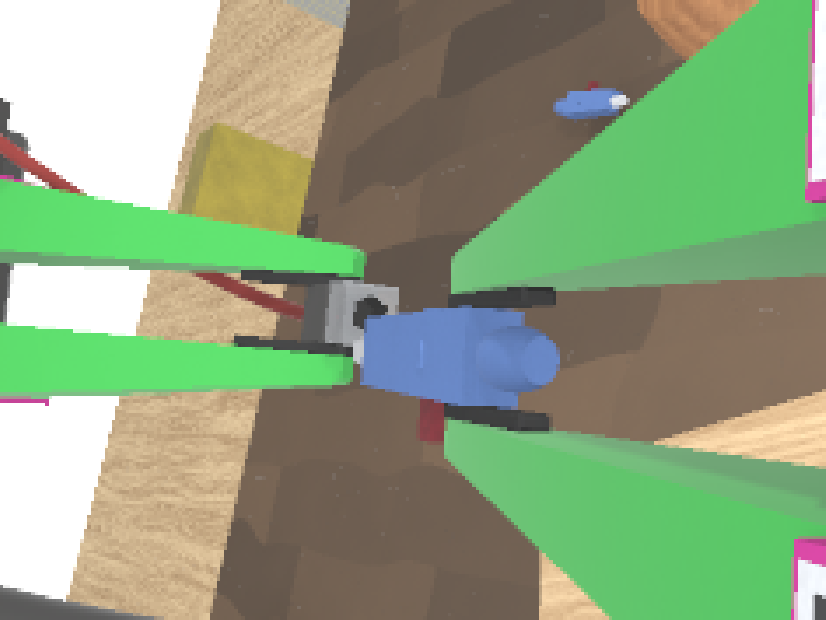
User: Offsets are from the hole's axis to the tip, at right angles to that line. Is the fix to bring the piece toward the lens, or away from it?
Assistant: Away from the lens, 1.3 mm.

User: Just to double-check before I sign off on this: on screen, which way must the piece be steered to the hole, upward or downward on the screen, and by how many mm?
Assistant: Upward, 6.3 mm

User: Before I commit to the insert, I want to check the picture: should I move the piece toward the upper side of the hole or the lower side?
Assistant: Move it toward the upper side in the picture.
